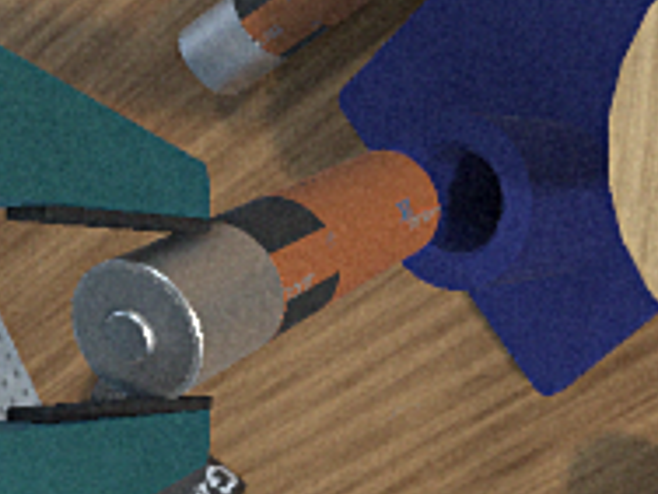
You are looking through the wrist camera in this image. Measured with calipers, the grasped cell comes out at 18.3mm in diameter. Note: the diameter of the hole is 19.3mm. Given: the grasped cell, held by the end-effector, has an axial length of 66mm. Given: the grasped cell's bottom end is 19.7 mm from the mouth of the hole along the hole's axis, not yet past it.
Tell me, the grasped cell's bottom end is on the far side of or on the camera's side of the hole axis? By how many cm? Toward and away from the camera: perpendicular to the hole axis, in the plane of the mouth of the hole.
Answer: 0.01 cm to the camera's side
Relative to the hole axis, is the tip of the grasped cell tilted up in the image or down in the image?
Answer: up
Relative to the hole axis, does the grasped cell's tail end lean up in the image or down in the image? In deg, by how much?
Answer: 13 deg down
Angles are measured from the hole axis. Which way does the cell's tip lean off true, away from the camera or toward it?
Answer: Away
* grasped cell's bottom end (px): [390, 203]
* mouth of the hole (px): [452, 201]
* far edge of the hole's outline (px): [408, 202]
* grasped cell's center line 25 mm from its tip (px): [311, 243]
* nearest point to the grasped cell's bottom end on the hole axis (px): [389, 203]
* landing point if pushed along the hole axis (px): [453, 201]
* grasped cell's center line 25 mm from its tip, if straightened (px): [291, 206]
